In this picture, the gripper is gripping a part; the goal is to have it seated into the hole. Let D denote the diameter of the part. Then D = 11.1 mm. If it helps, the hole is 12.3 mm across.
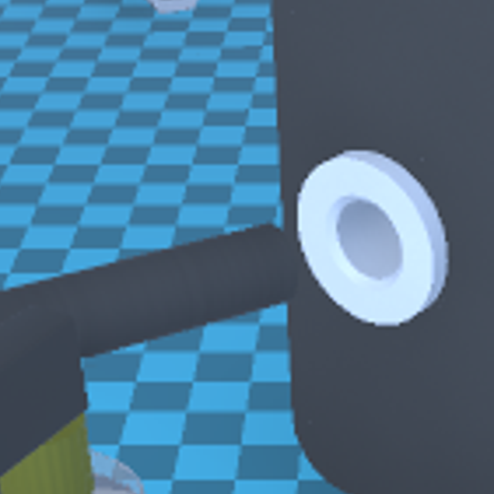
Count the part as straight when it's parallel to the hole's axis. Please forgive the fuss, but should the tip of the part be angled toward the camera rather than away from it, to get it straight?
No
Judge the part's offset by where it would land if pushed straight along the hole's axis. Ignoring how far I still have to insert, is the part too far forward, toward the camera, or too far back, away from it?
It's too far forward.
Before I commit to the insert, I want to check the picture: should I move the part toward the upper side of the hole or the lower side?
Move it toward the lower side in the picture.
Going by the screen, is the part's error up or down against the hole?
The error is up on the screen.
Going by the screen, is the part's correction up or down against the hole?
The correction is down on the screen.
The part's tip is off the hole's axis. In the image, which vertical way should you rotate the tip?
Up
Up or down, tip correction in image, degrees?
Up 13°
